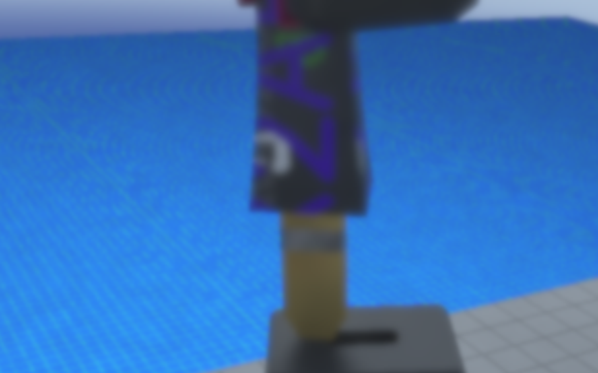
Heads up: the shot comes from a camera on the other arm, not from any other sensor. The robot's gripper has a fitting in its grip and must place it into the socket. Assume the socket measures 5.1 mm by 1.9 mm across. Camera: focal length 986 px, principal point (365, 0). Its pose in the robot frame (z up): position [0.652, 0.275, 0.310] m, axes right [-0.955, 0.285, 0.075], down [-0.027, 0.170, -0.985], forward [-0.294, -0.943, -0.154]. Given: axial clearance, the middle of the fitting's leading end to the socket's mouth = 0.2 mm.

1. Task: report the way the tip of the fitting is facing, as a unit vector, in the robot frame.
[-0.13, -0.16, -0.98]

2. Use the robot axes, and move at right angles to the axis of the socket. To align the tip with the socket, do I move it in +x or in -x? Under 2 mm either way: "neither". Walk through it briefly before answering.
Move right ≈ 3.3 mm, along [-0.96, 0.26, 0.08]
Move away from the camera ≈ 0.0 mm, along [-0.26, -0.97, 0.01]
x: 3.3 × -0.96 + 0.0 × -0.26 = -3.2 mm
Answer: -x

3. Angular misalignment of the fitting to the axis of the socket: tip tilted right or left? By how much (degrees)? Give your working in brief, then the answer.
Tip at (316, 335)
20 mm back along its center line: (309, 78)
If it were straight, that would be at (313, 61)
The difference has a component of 2.5 px left
At about 15.15 px/mm, that's 2.5 / 15.15 = 0.2 mm
Its rear end leans asin(0.2 / 20) = 1° that way, so its tip points right
Answer: right, 1°

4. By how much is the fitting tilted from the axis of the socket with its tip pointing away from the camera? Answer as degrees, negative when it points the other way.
+10

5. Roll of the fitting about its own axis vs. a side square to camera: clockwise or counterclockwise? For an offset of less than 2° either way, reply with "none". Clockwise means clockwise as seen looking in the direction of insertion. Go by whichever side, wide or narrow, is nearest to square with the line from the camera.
clockwise

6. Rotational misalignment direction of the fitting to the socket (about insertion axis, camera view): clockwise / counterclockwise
clockwise

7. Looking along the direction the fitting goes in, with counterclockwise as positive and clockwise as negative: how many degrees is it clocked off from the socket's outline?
-9°

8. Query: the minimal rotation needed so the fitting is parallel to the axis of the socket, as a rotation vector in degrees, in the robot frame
[9, -3, -1]
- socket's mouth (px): (362, 337)
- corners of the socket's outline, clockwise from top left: (325, 331), (396, 329), (399, 343), (326, 345)
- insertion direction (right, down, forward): [0.00, 0.99, 0.17]
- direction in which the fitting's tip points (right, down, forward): [0.01, 0.94, 0.34]
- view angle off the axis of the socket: 61°
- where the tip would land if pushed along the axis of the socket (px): (316, 338)
